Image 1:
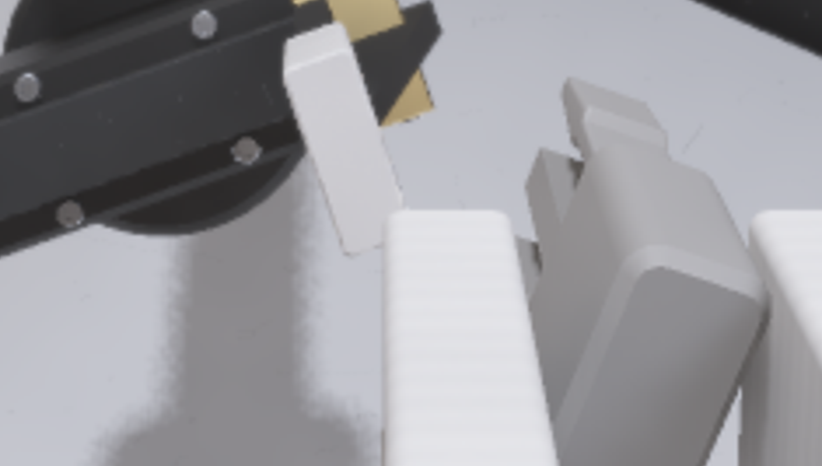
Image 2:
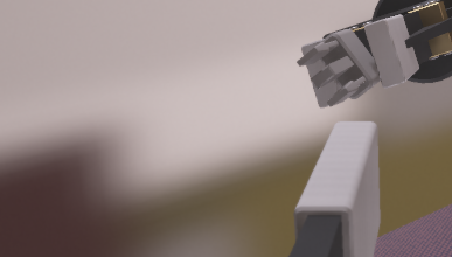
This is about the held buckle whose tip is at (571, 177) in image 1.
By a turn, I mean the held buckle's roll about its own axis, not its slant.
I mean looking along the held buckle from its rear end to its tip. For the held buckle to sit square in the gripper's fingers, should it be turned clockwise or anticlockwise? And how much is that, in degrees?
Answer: 20 deg anticlockwise

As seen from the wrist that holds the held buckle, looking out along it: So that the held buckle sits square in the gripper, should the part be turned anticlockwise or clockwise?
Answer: Anticlockwise

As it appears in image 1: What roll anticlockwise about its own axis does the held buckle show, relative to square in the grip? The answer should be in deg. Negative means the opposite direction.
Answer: -20

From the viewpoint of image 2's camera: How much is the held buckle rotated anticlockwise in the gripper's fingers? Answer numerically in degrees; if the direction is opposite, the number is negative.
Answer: +20
